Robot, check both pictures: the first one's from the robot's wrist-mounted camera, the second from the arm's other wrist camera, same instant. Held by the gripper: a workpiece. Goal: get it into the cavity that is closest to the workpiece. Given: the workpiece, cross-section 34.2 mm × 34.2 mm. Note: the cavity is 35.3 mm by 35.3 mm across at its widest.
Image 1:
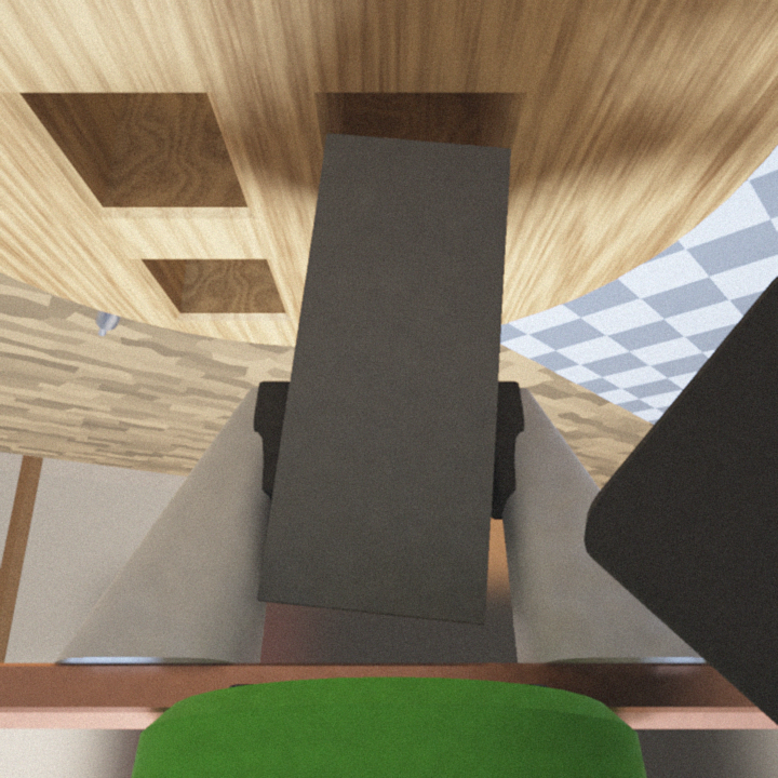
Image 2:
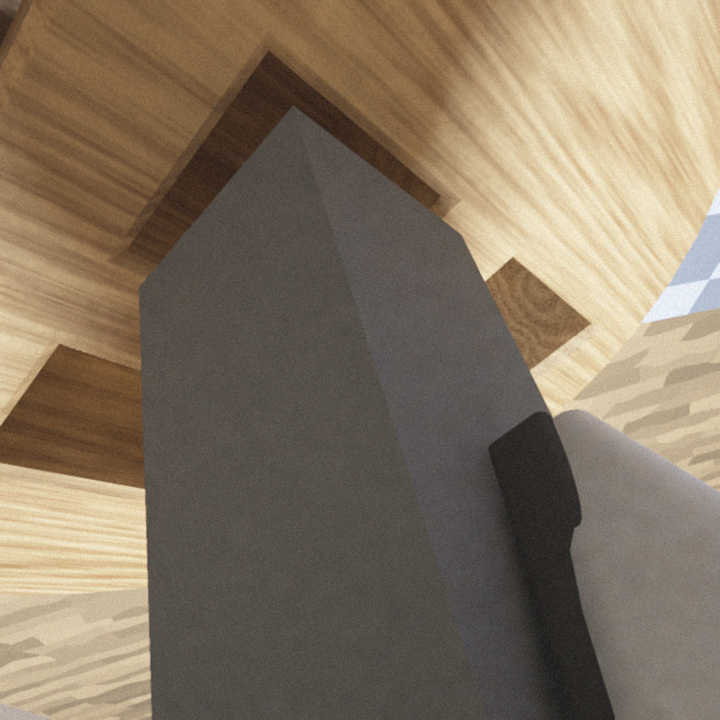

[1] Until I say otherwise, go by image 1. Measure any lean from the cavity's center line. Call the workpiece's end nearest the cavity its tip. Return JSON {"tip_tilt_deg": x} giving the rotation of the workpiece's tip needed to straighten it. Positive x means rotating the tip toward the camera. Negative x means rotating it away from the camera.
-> {"tip_tilt_deg": -3.4}
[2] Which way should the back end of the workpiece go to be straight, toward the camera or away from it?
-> Toward the camera, by 3.4°.
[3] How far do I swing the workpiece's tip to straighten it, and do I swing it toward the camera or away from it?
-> 3.4°, away from the camera
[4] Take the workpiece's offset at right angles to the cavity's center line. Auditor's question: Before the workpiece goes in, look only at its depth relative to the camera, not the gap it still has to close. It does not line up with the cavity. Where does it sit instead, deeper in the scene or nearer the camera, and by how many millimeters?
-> Deeper in the scene, 1.2 mm
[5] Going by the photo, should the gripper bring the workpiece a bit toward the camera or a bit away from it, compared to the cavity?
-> A bit toward the camera, 1.2 mm.
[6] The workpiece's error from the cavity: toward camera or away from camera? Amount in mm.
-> Away from camera, 1.2 mm.
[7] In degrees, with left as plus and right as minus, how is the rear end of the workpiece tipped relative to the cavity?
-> +5.9°
